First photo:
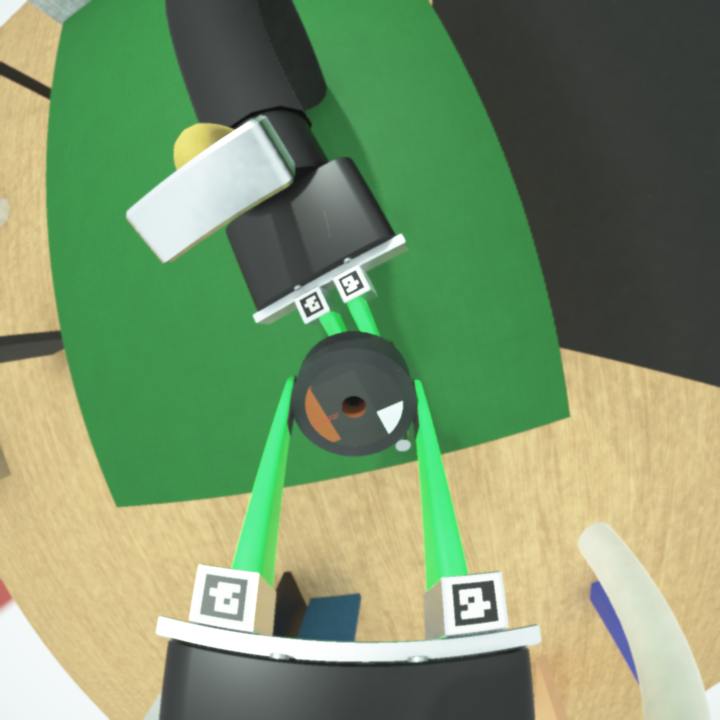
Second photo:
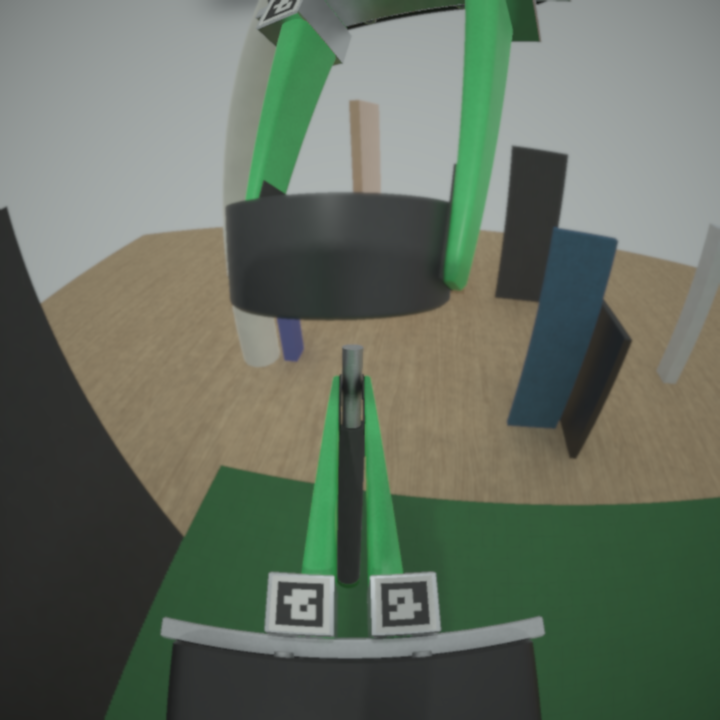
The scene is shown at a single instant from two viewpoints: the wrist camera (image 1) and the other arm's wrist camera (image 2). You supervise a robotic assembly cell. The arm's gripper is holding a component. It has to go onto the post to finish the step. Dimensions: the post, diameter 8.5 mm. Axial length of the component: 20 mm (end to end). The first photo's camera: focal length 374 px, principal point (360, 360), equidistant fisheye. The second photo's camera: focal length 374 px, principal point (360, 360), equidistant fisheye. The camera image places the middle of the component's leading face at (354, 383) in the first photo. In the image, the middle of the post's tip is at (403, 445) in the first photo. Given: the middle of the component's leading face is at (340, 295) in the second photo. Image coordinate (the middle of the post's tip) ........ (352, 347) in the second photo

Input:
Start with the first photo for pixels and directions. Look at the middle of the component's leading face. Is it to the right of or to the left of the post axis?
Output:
Left

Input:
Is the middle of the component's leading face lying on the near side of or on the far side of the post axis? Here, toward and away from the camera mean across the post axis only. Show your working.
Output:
The first photo: leading end at (354, 383), post at (403, 445)
The second photo: leading end at (340, 295), post at (352, 347)
Let g be the gap along the axis, d the offset away from the first photo's camera, and s the offset to the right in the first photo
s ≈ -20.8 mm
In the first photo it looks -28.9 mm out along the axis: 0.64 g + 0.76 d + 0.06 s = -28.9
In the second photo it looks 11.0 mm out along the axis: 0.97 g + 0.24 d + 0.1 s = 11.0
Solving: g = 28.4 mm, d = -60.3 mm
=> Near side

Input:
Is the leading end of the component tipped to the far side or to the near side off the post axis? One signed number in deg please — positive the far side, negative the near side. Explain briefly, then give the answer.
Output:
Leading end at (354, 383)
10 mm back along its center line: (354, 394)
If it were straight, that would be at (354, 395)
The difference has a component of 1.2 px to the near side
At about 2.15 px/mm, that's 1.2 / 2.15 = 0.6 mm
Its back end leans asin(0.6 / 10) = 3° that way, so its leading end points to the far side
=> 3
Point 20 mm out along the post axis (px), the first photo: (406, 469)
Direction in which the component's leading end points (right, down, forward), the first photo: [0.00, -0.39, 0.92]
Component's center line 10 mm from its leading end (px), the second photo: (339, 249)
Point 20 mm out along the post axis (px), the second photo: (353, 297)
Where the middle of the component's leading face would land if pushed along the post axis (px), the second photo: (338, 416)
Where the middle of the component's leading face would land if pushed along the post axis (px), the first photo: (354, 354)

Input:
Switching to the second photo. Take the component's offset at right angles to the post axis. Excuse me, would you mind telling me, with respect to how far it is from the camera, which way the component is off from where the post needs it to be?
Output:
Too near the camera

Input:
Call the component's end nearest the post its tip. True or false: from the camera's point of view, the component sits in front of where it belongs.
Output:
True
